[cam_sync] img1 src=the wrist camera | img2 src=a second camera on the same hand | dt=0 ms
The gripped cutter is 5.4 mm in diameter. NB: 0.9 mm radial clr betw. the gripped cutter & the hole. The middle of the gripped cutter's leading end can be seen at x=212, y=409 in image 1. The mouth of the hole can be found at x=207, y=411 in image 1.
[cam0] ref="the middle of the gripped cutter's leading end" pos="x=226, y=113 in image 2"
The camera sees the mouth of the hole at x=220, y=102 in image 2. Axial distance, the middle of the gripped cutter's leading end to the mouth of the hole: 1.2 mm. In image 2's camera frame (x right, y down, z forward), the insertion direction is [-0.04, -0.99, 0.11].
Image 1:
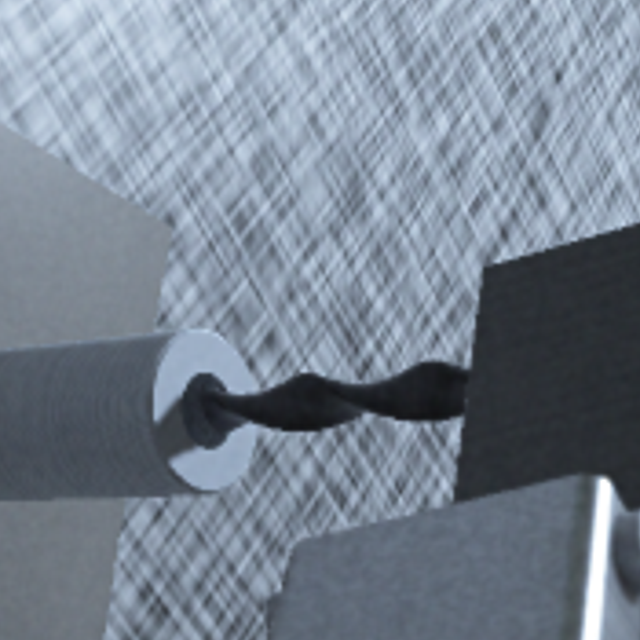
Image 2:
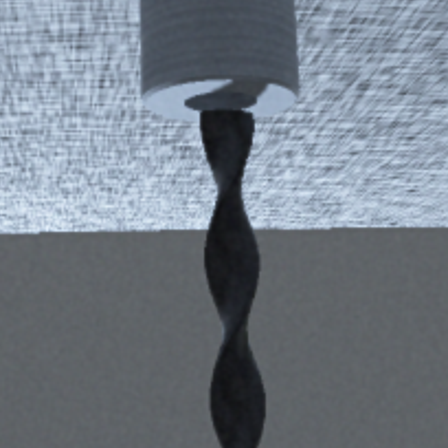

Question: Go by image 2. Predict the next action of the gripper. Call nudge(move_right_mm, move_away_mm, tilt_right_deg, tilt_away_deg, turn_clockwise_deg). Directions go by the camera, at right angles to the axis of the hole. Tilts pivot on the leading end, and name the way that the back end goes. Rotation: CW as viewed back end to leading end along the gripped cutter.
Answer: nudge(-0.6, 0.4, 0, 0, 0)
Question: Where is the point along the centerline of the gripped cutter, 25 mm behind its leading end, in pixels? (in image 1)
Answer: x=435, y=390
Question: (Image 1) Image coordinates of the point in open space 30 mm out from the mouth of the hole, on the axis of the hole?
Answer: x=478, y=387
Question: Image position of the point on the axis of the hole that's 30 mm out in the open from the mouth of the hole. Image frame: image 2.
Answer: x=232, y=411
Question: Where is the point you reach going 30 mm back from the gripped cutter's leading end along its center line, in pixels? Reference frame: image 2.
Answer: x=238, y=424
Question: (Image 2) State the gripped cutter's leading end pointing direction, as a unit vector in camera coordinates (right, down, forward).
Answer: [-0.04, -0.99, 0.11]
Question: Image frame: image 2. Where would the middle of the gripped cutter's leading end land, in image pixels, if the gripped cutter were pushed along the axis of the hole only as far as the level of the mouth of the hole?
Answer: x=226, y=100
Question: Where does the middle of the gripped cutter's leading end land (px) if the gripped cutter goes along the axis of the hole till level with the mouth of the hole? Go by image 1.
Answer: x=202, y=410
